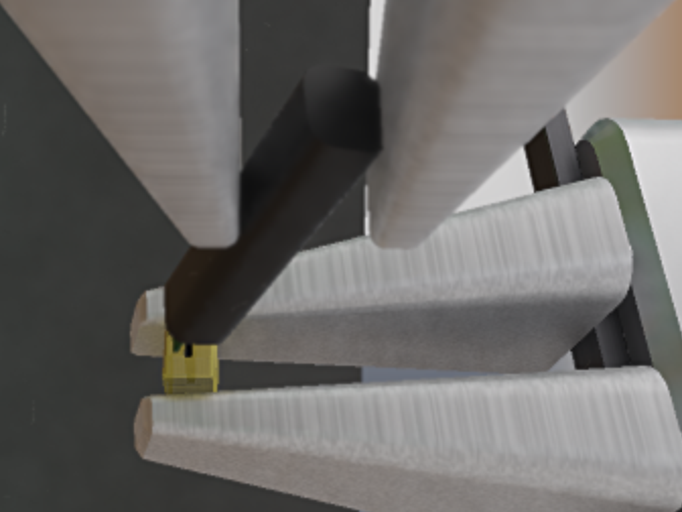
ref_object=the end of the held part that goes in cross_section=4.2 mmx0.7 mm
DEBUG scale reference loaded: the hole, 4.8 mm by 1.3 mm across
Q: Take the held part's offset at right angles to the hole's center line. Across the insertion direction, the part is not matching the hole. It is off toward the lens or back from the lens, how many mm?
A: Toward the lens, 3.9 mm.

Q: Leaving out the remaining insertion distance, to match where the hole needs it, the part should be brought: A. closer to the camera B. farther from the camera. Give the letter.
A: B

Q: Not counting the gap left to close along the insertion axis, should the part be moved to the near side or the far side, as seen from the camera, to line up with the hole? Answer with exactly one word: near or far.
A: far

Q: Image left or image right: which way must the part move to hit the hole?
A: Image right

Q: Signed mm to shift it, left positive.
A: -2.1 mm

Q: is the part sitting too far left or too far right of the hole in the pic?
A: too far left

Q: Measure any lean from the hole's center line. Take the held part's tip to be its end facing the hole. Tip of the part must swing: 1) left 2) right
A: 2

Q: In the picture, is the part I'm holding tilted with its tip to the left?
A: Yes
